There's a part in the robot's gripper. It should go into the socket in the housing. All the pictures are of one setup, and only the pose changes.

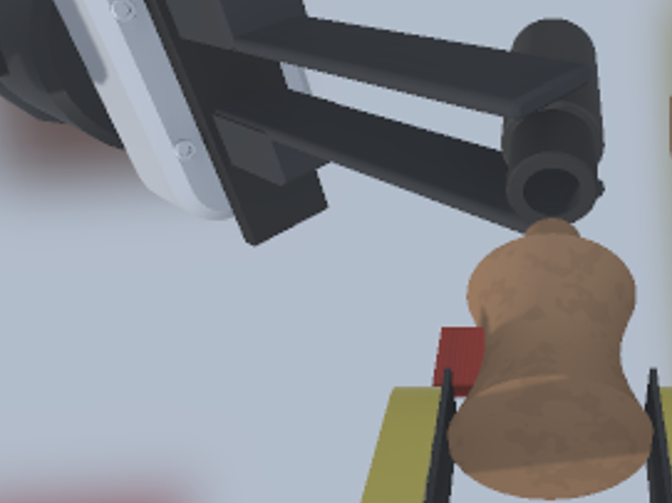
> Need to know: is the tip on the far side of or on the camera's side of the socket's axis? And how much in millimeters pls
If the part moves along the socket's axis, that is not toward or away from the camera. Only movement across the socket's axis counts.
0 mm

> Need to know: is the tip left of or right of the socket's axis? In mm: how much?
0 mm

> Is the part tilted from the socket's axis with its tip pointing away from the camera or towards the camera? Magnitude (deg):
0°

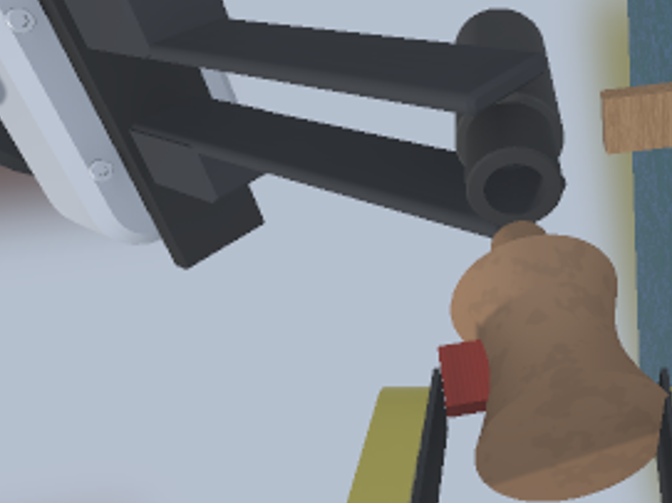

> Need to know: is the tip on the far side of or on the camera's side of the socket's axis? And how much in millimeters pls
Far side, 4 mm

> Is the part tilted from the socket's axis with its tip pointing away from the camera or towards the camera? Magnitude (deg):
0°

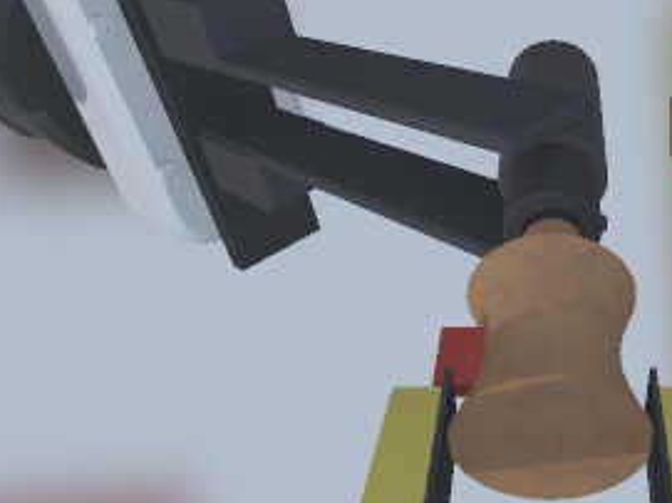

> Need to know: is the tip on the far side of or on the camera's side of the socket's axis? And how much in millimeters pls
0 mm

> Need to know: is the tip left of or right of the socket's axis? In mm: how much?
0 mm

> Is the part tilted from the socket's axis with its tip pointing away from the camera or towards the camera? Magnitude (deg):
0°

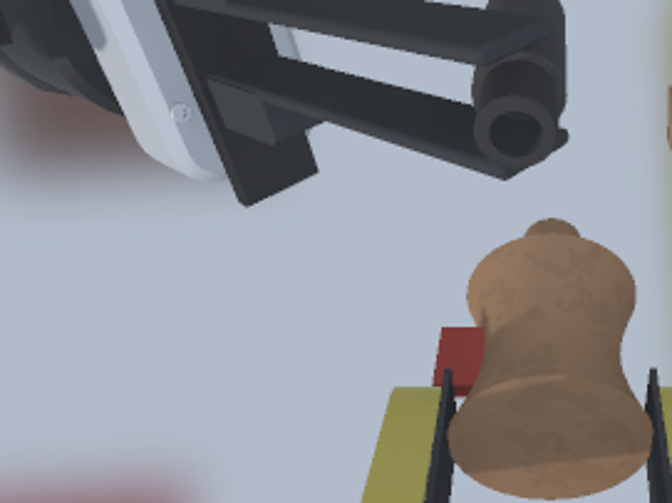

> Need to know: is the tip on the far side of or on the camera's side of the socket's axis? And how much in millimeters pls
Far side, 1 mm

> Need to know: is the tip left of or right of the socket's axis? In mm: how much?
Right, 6 mm

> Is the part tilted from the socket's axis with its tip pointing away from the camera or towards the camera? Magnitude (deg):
Away, 1°

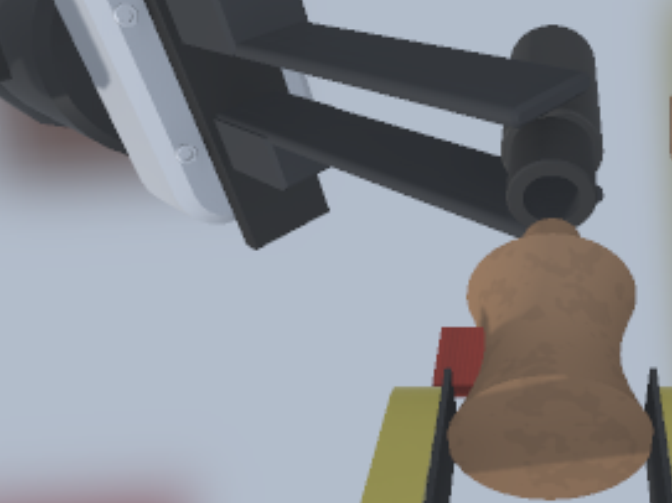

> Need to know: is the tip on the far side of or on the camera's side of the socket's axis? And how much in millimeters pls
Camera's side, 1 mm

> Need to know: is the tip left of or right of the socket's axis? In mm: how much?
0 mm

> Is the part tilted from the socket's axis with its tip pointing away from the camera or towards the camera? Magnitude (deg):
0°

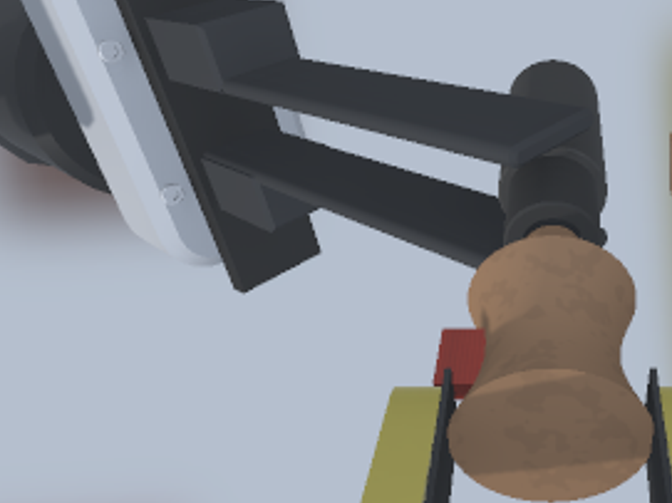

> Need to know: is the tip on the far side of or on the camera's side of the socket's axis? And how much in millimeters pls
0 mm

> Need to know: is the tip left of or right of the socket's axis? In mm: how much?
0 mm

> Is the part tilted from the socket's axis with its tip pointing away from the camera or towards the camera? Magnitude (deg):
0°

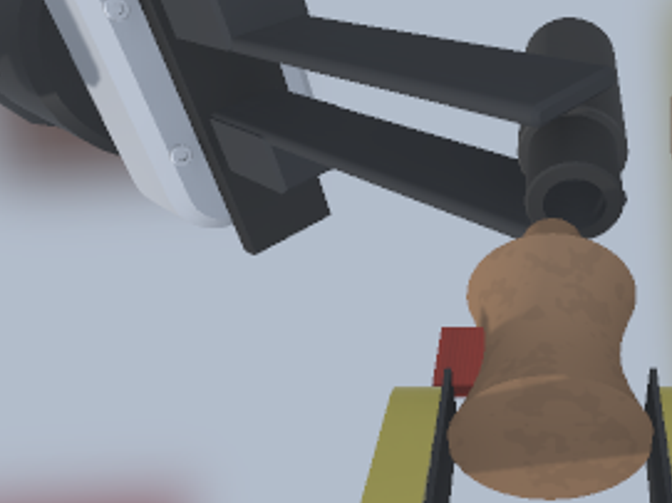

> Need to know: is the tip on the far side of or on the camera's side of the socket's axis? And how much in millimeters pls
Far side, 3 mm

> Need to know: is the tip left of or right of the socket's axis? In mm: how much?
Left, 3 mm

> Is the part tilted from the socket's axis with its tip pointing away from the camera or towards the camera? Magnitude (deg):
0°

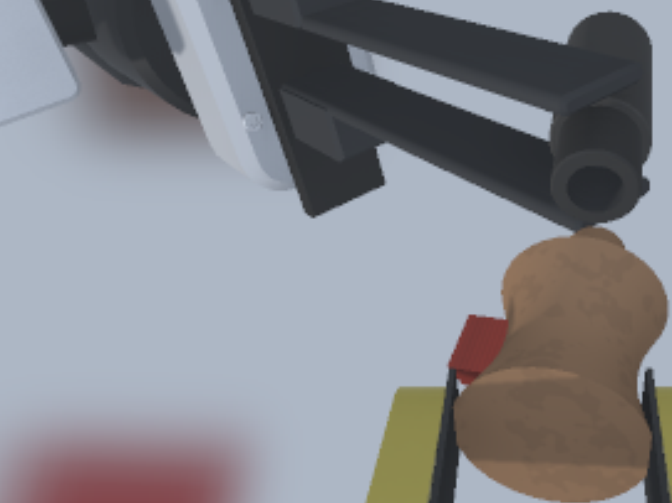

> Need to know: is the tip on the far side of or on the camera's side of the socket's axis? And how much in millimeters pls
Far side, 1 mm

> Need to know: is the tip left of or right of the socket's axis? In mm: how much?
Right, 1 mm

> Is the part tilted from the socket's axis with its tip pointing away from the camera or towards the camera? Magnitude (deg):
Away, 4°
